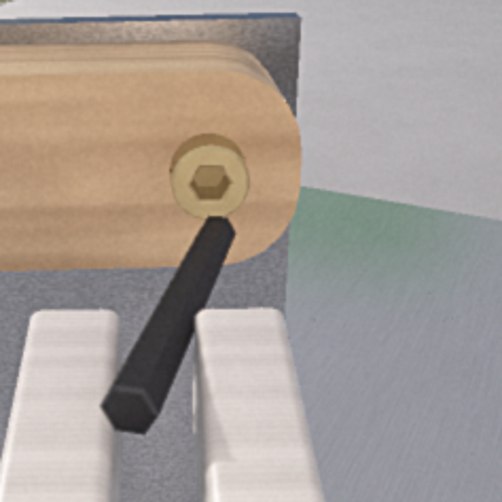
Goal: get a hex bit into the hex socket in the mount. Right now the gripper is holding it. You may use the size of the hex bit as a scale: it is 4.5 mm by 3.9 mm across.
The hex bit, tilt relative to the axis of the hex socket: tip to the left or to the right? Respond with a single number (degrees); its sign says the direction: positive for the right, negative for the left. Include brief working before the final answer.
Tip at (218, 231)
30 mm back along its center line: (156, 355)
If it were straight, that would be at (245, 382)
The difference has a component of 82.4 px to the left
At about 12.32 px/mm, that's 82.4 / 12.32 = 6.7 mm
Its rear end leans asin(6.7 / 30) = 13° that way, so its tip points to the right
Final answer: +13

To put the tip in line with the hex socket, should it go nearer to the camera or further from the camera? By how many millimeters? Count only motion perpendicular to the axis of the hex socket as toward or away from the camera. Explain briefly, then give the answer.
Tip at (218, 231), hex socket at (210, 184)
Gap along the axis ≈ 7.7 mm
Pushed straight in, it lands at (213, 206)
Its miss has a component of 21.6 px further from the camera
Scale that way ≈ 7.35 px/mm
Offset = 21.6 / 7.35 = 2.9 mm
Final answer: Nearer, 2.9 mm

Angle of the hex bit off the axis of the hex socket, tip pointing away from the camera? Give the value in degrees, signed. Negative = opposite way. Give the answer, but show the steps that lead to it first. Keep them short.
Tip at (218, 231)
30 mm back along its center line: (156, 355)
If it were straight, that would be at (245, 382)
The difference has a component of 35.2 px nearer to the camera
At about 10.26 px/mm, that's 35.2 / 10.26 = 3.4 mm
Its rear end leans asin(3.4 / 30) = 7° that way, so its tip points further from the camera
Final answer: +7
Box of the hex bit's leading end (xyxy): [200, 214, 235, 246]
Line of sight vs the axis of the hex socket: 21 degrees
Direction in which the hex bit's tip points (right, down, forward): [0.23, -0.36, 0.90]
